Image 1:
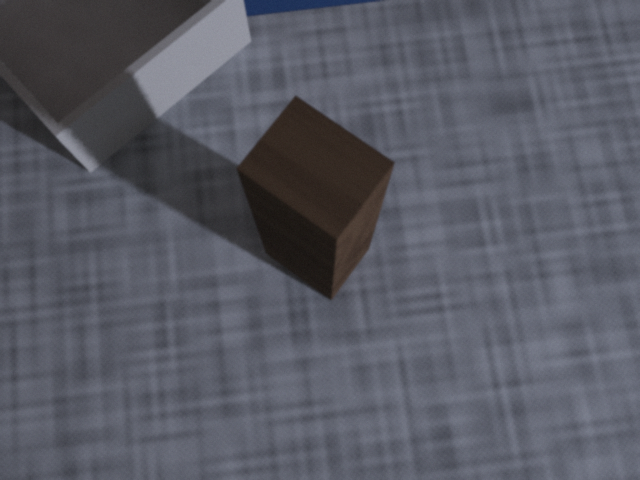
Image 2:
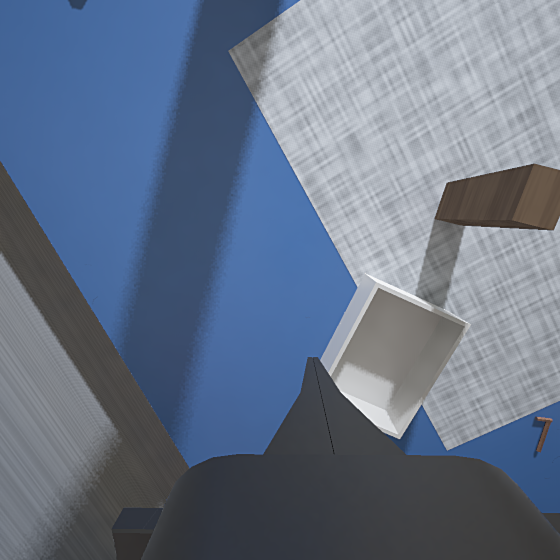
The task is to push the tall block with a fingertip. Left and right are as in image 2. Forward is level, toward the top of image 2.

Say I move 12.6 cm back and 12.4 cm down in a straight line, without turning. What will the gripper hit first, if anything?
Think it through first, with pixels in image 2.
Path of the gripper's tip: [312, 370] to [299, 424]
Height above the table: 17.8 cm to 5.4 cm
Nothing is in the way.
Answer: Nothing
